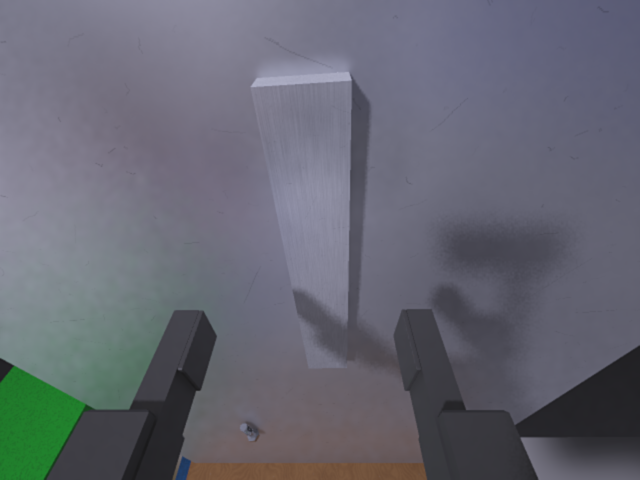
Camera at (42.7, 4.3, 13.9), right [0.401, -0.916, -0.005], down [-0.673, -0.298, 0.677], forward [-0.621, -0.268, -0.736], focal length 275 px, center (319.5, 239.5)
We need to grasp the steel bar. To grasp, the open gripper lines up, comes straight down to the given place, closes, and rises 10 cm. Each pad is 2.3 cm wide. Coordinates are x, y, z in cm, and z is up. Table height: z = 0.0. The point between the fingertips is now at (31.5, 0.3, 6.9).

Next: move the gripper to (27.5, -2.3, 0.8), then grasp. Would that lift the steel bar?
Yes

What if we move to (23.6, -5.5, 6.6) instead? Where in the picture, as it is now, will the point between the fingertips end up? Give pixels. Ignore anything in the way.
(338, 390)

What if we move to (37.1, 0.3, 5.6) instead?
(358, 223)

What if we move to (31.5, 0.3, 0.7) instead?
(308, 237)

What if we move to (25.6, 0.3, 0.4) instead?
(280, 285)
